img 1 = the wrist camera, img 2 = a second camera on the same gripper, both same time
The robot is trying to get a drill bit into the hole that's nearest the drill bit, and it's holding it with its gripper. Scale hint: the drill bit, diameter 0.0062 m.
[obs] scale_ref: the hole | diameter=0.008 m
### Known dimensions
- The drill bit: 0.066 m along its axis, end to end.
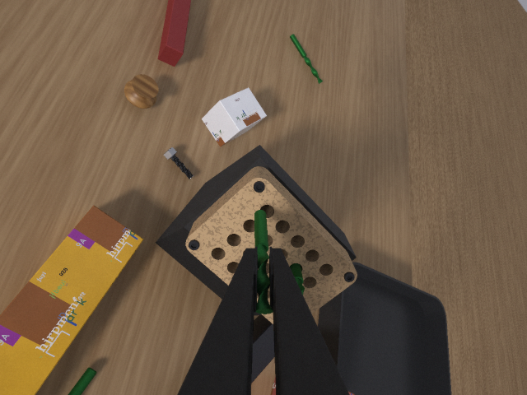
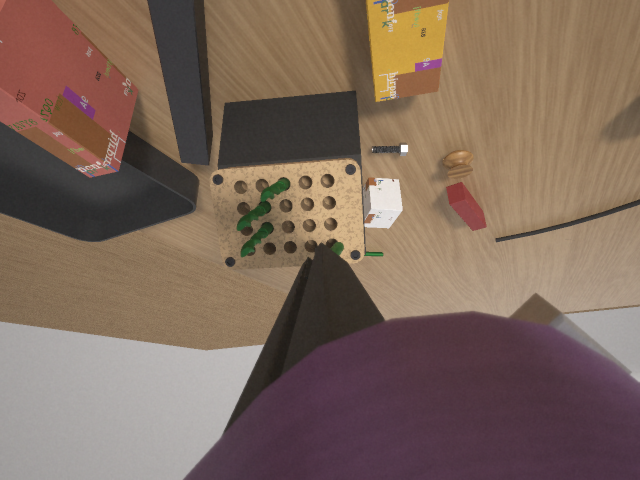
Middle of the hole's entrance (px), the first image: [267, 211]
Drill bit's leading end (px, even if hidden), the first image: [260, 214]
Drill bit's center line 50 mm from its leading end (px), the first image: [263, 280]
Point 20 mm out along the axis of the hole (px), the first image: [267, 227]
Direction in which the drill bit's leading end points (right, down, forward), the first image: [-0.03, -0.48, 0.87]
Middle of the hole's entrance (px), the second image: [332, 244]
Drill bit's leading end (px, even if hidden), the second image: [338, 246]
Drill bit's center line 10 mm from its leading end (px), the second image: [336, 250]
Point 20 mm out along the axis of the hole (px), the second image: [330, 254]
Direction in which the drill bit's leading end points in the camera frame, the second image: [0.19, -0.18, 0.96]
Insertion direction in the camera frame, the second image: [0.07, -0.26, 0.96]
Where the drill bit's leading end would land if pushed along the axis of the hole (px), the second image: [339, 242]
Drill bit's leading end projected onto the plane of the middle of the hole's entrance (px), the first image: [260, 207]

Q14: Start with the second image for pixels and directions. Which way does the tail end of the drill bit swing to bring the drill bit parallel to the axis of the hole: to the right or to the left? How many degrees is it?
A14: Right, 8°

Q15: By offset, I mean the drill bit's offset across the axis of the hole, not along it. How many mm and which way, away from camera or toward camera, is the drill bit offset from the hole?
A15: 1.8 mm toward the camera.

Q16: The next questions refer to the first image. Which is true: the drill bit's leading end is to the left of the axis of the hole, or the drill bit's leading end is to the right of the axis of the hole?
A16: Left

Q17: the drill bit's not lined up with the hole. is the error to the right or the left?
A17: to the left
